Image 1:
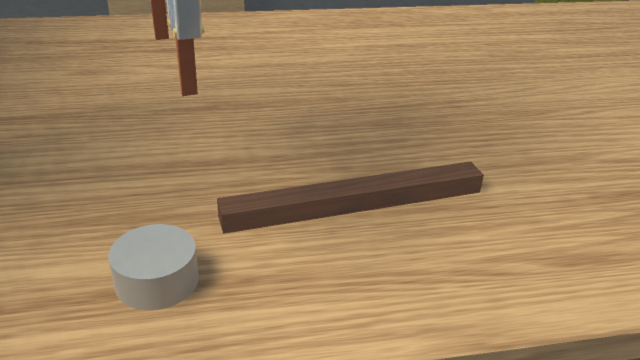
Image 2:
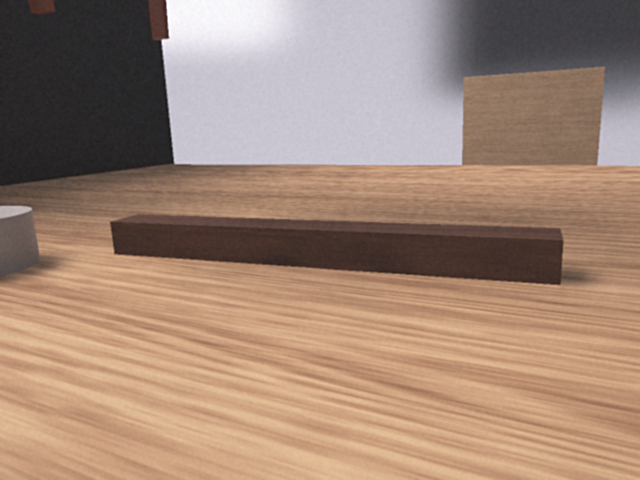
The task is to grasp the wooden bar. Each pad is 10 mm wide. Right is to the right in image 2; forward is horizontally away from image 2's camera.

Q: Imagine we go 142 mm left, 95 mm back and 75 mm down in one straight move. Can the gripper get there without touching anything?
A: Yes
